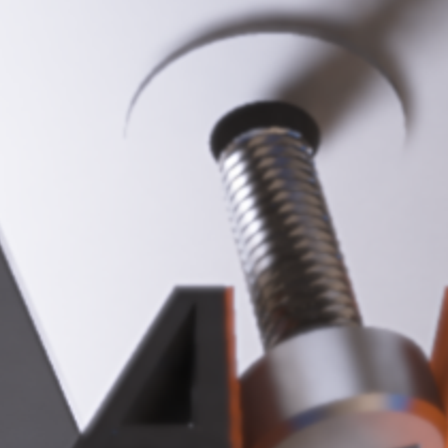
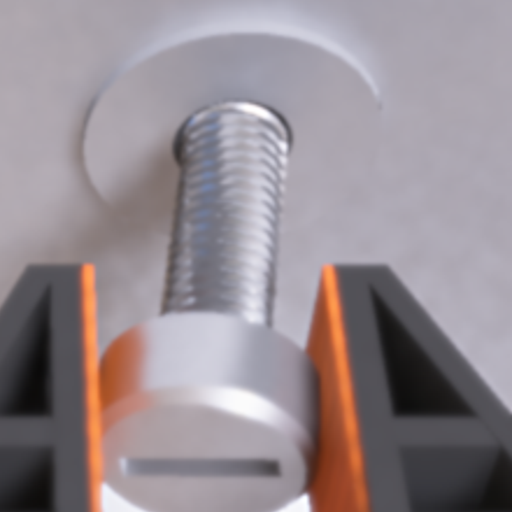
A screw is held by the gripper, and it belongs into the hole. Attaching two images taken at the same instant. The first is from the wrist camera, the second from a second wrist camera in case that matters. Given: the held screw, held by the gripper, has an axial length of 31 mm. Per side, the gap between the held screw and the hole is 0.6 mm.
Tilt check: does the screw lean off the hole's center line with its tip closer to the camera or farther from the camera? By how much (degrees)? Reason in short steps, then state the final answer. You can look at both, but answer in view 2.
If it were straight, the screw would be seen about 46° from end-on
It's seen about 44° from end-on
Its rear end leans 46 - 44 = 2° closer to the camera, so its tip points farther from the camera
Answer: Farther, 2°

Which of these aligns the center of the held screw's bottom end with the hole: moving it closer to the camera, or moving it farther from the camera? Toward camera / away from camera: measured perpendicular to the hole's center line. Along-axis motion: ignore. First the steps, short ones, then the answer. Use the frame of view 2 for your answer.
View 2: tip at (235, 138), hole at (232, 144)
View 1: tip at (263, 159), hole at (264, 141)
Let g be the gap along the axis, d the offset away from view 2's camera, and s the offset to the right in view 2
s ≈ 0.3 mm
In view 2 it looks -0.4 mm out along the axis: 0.72 g + 0.7 d = -0.4
In view 1 it looks 1.5 mm out along the axis: 0.7 g - 0.71 d + 0.06 s = 1.5
Solving: g = 0.8 mm, d = -1.3 mm
Answer: Farther

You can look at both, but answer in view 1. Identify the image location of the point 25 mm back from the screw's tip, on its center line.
(331, 402)

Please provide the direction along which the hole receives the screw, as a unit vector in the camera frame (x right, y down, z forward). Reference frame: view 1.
[0.00, -0.78, 0.63]

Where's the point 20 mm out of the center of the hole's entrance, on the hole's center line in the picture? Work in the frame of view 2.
(255, 349)

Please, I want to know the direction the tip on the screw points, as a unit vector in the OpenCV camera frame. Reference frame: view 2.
[0.16, -0.76, 0.62]

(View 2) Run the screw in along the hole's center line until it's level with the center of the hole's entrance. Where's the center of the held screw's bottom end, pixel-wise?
(234, 131)

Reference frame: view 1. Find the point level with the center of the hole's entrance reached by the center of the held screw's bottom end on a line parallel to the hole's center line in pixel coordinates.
(263, 153)

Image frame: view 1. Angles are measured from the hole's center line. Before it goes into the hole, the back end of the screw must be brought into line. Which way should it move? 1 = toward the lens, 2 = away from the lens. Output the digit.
1

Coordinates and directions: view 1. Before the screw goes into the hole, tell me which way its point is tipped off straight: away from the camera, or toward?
Toward
